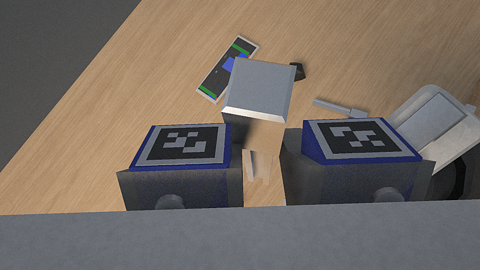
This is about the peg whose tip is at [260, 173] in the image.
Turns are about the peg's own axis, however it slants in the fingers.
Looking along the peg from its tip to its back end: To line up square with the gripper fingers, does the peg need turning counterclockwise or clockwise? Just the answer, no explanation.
Clockwise
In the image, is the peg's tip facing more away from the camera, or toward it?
Away
